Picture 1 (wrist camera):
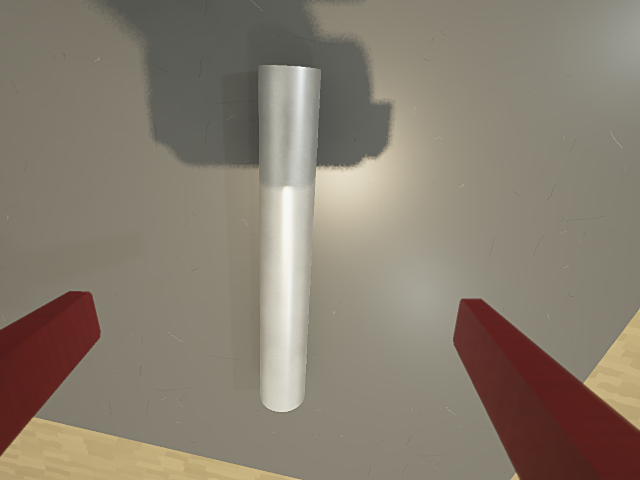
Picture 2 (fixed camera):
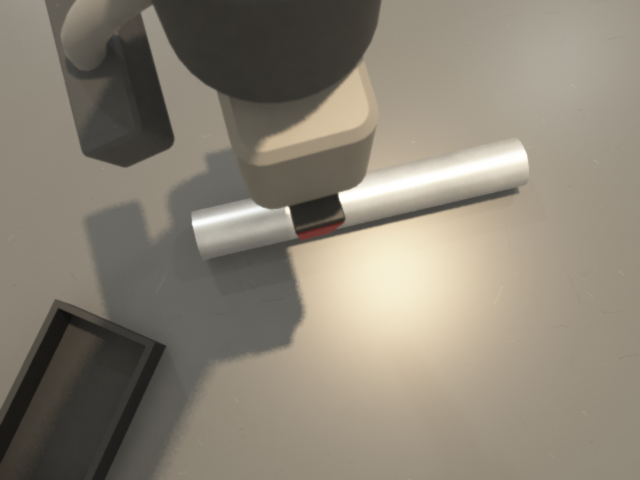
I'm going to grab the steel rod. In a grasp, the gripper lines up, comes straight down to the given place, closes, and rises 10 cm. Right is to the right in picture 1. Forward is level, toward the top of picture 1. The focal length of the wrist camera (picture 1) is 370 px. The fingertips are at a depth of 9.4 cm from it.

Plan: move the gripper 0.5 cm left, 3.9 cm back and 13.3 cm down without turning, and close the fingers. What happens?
It's held firmly, and lifts cleanly.
